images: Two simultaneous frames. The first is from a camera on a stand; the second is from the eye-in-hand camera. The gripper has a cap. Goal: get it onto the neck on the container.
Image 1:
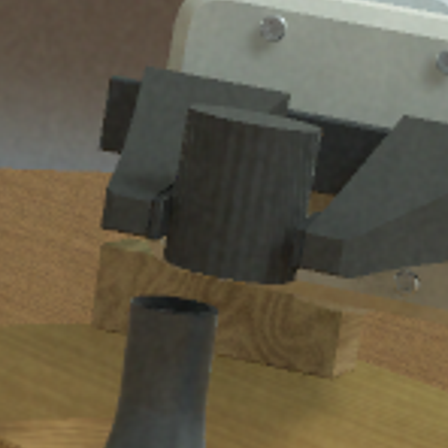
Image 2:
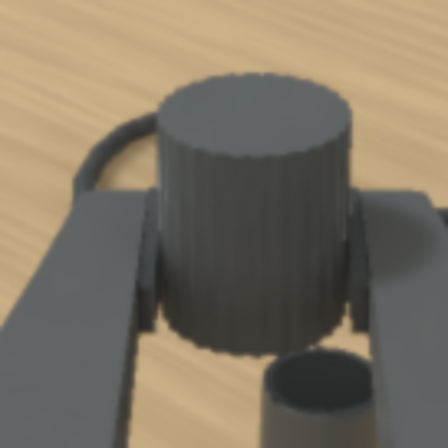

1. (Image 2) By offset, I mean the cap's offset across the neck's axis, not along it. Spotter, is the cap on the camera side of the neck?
No
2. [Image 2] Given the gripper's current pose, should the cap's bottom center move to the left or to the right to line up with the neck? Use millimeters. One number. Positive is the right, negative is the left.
8
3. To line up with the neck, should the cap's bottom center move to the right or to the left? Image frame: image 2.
Right
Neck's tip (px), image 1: (175, 304)
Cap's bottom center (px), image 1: (228, 268)
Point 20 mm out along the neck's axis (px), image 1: (193, 165)
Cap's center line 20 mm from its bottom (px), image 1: (253, 128)
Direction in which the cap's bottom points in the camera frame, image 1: [-0.17, 0.96, 0.24]
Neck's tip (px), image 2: (324, 380)
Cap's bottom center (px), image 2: (254, 305)
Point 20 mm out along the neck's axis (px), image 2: (335, 203)
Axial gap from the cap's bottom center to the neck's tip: 7 mm
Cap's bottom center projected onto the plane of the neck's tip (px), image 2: (251, 362)
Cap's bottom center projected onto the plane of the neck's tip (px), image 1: (222, 315)
